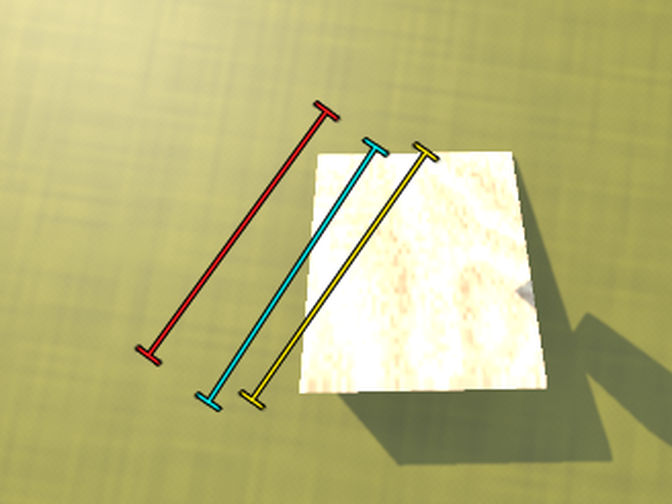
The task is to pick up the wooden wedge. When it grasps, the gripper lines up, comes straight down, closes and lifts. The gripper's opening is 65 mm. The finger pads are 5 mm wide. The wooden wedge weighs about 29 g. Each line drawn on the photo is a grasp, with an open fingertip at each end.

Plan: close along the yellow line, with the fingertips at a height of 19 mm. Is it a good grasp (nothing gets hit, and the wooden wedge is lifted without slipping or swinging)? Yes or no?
No
